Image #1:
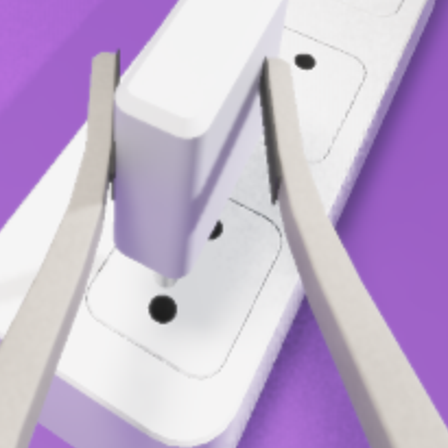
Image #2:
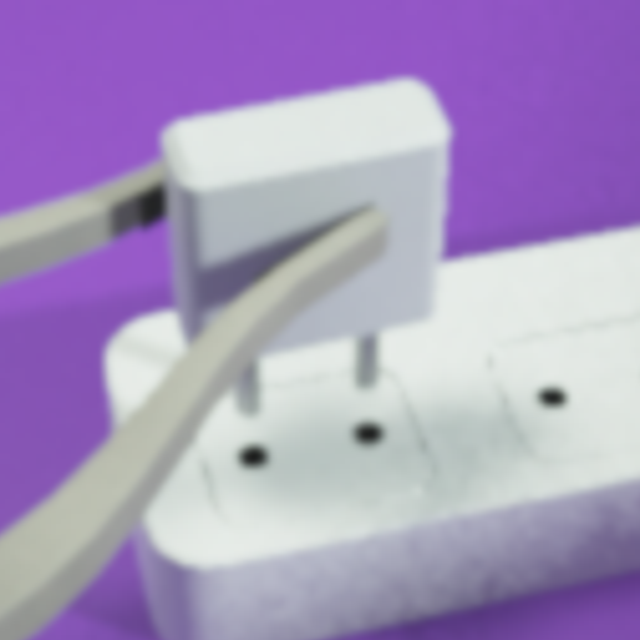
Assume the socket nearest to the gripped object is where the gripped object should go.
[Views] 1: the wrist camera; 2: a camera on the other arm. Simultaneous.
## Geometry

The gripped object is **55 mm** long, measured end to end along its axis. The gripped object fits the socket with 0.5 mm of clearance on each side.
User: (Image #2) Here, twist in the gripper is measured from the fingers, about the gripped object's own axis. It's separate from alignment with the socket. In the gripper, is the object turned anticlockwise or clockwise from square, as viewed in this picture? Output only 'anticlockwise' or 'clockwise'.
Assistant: clockwise

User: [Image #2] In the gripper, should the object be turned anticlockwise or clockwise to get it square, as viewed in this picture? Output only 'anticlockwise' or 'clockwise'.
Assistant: anticlockwise

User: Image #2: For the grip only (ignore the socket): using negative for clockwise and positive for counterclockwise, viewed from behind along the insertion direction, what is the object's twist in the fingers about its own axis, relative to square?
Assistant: -27°

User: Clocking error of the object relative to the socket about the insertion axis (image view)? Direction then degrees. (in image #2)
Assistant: CCW 2 deg
